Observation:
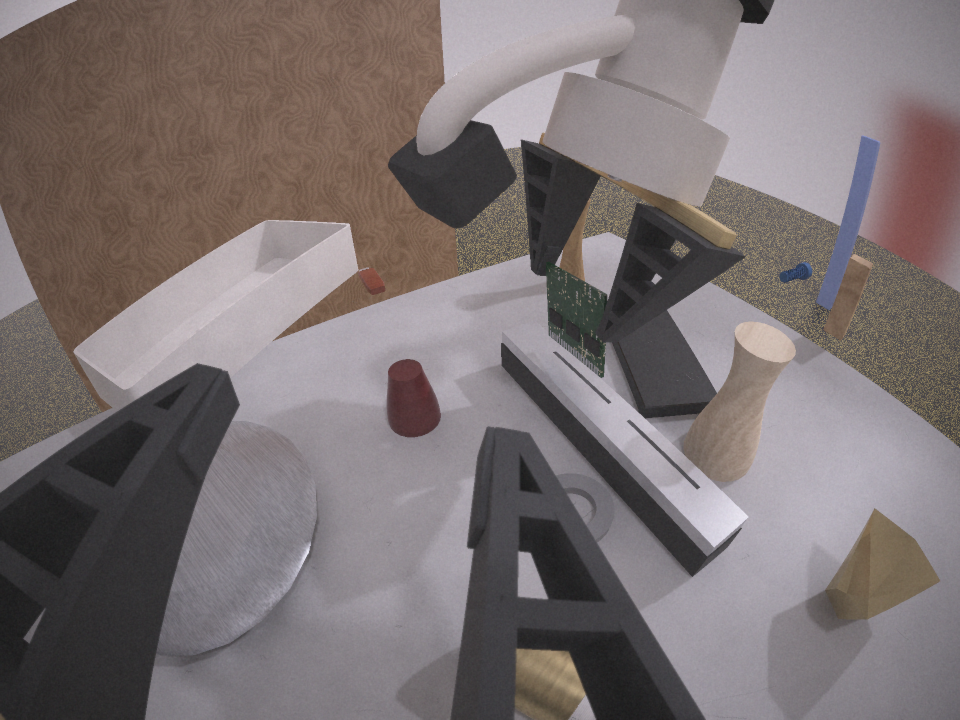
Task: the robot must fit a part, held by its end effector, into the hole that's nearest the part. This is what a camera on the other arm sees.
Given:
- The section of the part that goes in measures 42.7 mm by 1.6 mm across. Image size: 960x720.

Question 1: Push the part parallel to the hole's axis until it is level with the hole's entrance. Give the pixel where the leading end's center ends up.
(572, 371)
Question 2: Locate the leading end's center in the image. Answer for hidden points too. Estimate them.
(574, 355)
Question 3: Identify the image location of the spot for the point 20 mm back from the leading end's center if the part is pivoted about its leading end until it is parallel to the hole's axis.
(578, 318)
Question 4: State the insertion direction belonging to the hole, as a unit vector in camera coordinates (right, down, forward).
[0.04, 0.79, 0.61]
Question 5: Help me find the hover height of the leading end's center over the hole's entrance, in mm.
10.1 mm
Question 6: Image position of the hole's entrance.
(580, 375)
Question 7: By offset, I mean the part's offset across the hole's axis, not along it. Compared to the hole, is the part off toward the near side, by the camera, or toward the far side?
Toward the far side, 2.2 mm.
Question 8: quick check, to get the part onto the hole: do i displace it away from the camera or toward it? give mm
toward the camera, 2.2 mm
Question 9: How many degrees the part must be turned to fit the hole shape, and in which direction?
3° counterclockwise
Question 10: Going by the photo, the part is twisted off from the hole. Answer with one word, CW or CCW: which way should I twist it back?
CCW
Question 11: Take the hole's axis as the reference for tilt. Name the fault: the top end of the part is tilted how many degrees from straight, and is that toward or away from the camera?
4 degrees away from the camera
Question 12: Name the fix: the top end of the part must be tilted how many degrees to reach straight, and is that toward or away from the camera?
4 degrees toward the camera
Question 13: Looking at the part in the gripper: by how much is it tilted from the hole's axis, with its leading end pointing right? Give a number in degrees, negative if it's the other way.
+5
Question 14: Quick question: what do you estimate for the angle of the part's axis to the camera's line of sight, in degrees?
57°
